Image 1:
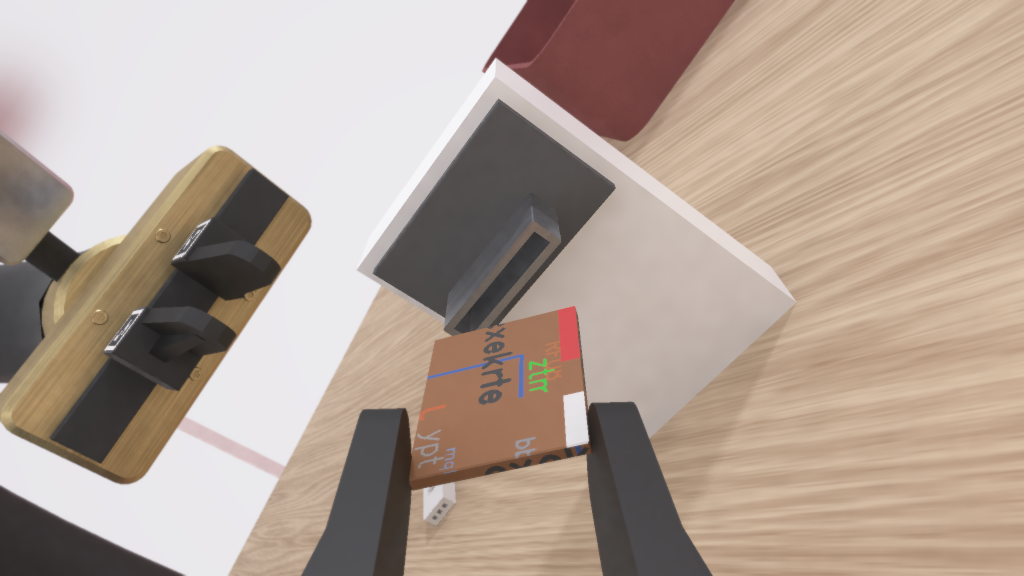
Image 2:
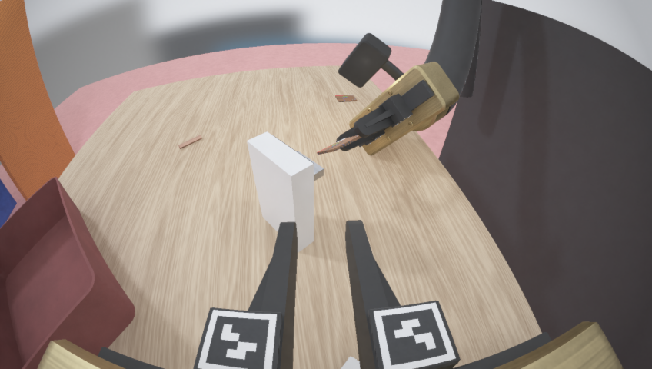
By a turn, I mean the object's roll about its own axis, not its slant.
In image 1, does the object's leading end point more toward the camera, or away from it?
away
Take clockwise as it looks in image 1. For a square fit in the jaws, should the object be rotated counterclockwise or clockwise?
clockwise
